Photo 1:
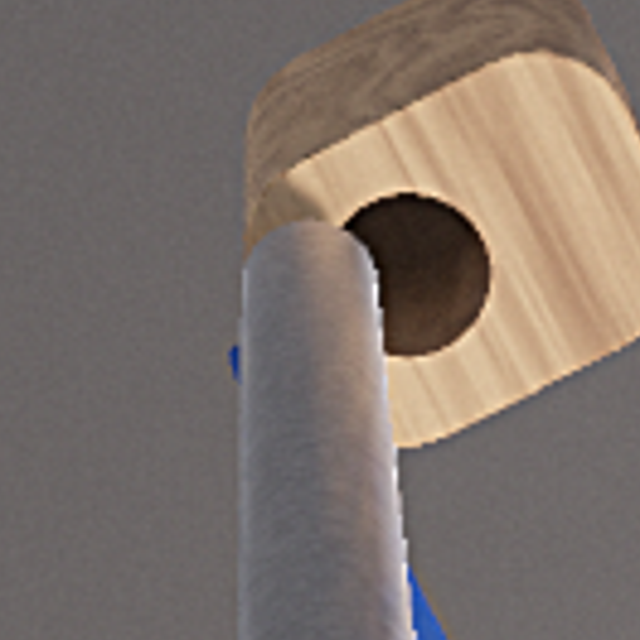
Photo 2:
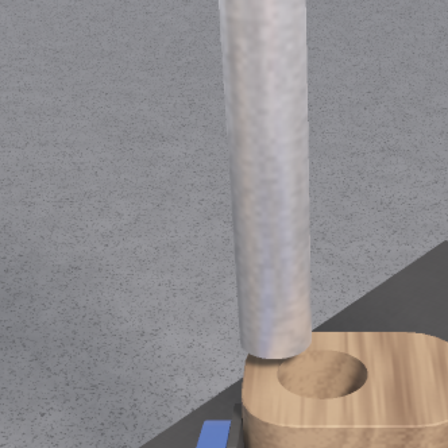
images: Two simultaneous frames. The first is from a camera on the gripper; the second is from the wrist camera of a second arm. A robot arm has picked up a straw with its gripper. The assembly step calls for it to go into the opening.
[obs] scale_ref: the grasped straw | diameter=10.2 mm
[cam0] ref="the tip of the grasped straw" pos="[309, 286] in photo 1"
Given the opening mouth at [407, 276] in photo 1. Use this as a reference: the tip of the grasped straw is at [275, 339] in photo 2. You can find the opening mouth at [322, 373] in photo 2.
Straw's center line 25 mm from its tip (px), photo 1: [313, 382]
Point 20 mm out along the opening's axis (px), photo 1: [416, 345]
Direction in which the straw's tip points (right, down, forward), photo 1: [-0.02, -0.45, 0.89]
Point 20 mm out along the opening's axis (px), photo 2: [322, 244]
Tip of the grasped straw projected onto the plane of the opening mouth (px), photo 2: [276, 360]
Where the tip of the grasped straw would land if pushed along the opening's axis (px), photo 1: [308, 274]

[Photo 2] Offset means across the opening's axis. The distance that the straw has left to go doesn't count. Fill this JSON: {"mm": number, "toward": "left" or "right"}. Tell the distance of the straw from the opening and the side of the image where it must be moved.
{"mm": 6.5, "toward": "right"}

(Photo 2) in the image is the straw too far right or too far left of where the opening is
too far left

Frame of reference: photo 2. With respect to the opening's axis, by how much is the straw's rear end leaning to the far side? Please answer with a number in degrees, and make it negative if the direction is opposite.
-1

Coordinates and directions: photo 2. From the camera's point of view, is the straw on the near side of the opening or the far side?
The far side.

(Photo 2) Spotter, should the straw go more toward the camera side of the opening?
Yes
